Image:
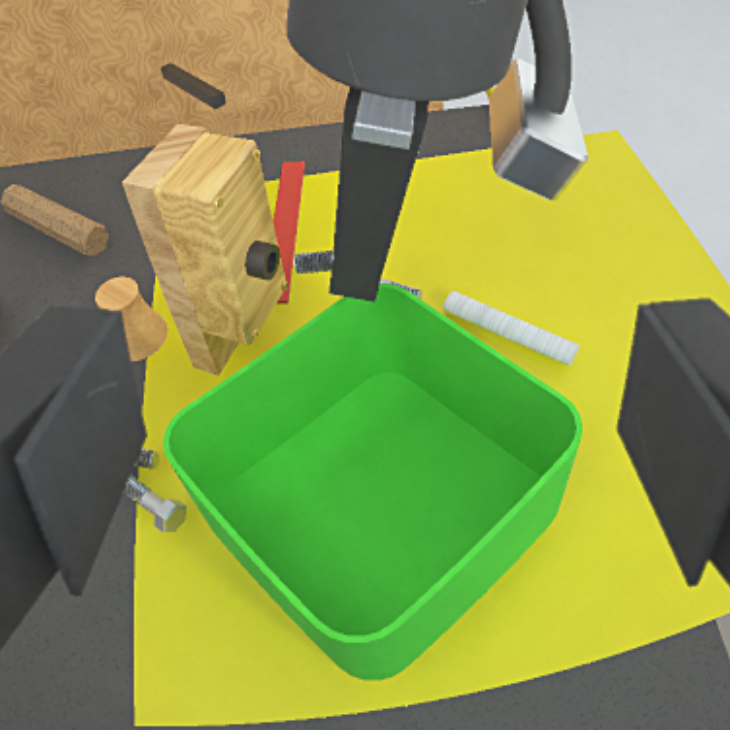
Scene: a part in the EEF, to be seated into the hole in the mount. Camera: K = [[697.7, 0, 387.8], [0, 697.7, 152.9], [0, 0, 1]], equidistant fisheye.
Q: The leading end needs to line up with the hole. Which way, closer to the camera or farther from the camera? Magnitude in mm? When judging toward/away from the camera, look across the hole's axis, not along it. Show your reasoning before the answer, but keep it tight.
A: Leading end at (297, 263), hole at (271, 262)
Gap along the axis ≈ 12.3 mm
Pushed straight in, it lands at (273, 258)
Its miss has a component of 1.3 px farther from the camera
Scale that way ≈ 0.88 px/mm
Offset = 1.3 / 0.88 = 1.5 mm
So: Closer, 1.5 mm
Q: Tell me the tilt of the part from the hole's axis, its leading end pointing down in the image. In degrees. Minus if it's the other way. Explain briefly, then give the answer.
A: Leading end at (297, 263)
10 mm back along its center line: (317, 262)
If it were straight, that would be at (316, 268)
The difference has a component of 6.2 px up in the image
At about 2.15 px/mm, that's 6.2 / 2.15 = 2.9 mm
Its tail end leans asin(2.9 / 10) = 17° that way, so its leading end points down in the image
So: 17
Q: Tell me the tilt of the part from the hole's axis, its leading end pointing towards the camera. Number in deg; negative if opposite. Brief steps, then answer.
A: If it were straight, the part would be seen about 67° from end-on
It's seen about 70° from end-on
Its tail end leans 70 - 67 = 3° farther from the camera, so its leading end points closer to the camera
So: 3
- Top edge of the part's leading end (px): (296, 253)
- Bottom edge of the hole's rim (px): (269, 273)
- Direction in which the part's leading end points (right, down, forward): [-0.97, 0.13, 0.20]
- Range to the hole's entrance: 33.2 cm
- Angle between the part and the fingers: 68 degrees
